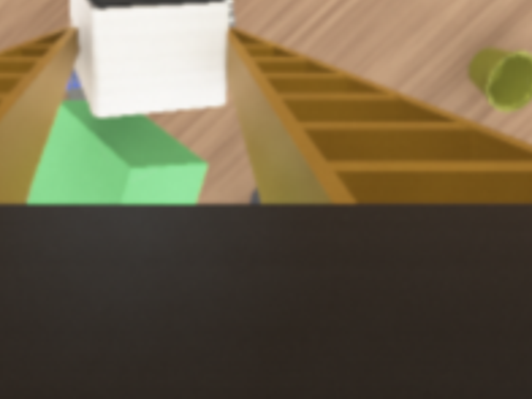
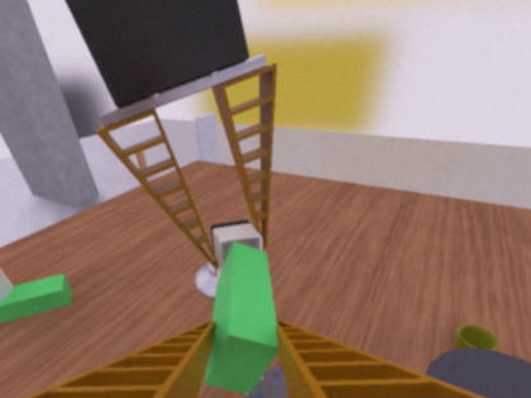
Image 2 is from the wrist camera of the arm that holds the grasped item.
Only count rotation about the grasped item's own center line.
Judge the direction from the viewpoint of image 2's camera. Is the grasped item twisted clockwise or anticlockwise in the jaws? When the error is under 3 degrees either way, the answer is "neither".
clockwise
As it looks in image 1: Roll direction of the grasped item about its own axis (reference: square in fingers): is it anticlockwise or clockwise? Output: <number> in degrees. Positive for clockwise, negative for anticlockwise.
-22
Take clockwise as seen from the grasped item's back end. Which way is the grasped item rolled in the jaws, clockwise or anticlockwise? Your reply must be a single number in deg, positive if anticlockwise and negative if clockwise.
-22
